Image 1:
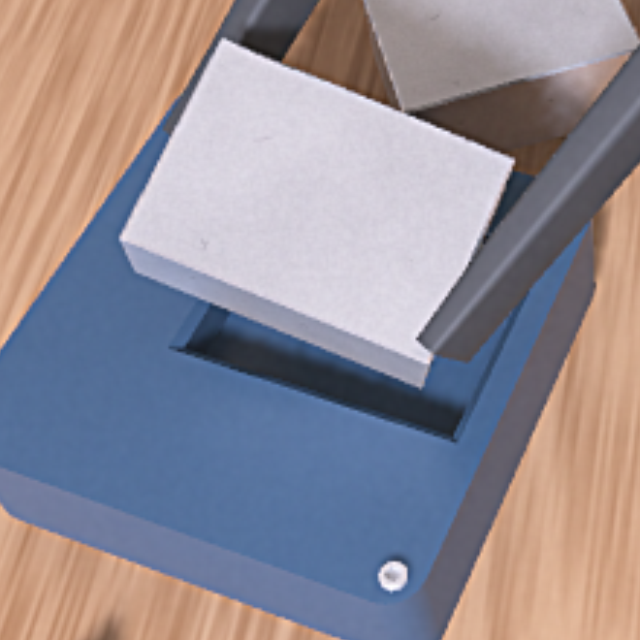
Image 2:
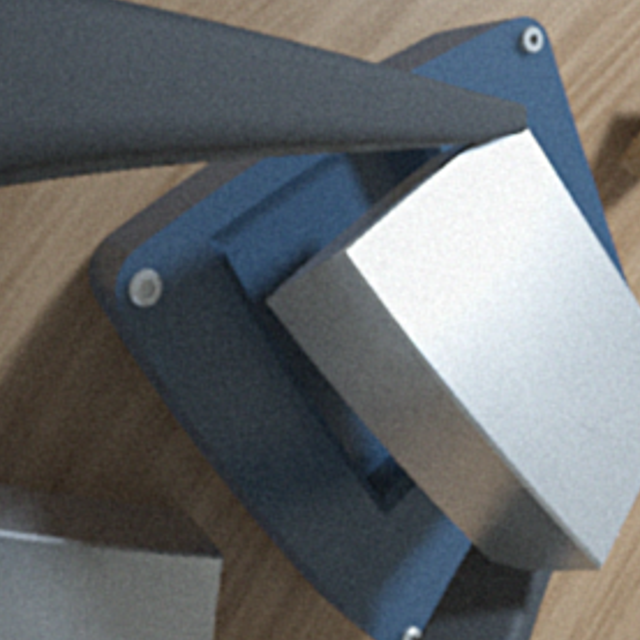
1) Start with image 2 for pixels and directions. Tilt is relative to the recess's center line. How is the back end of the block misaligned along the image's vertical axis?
Tilted up
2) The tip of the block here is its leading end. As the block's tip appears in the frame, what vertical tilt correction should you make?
Tip tilted up
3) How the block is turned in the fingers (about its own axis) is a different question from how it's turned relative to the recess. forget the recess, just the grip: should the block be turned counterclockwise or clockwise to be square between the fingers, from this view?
clockwise
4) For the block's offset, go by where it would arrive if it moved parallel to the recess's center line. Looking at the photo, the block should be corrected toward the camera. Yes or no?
Yes
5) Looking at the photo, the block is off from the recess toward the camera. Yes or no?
No
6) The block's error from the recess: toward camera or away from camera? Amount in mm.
Away from camera, 3 mm.
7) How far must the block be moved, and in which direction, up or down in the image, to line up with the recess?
5 mm up
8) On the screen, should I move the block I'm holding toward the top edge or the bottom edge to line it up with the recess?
top
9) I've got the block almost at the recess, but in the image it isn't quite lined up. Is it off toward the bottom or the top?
bottom
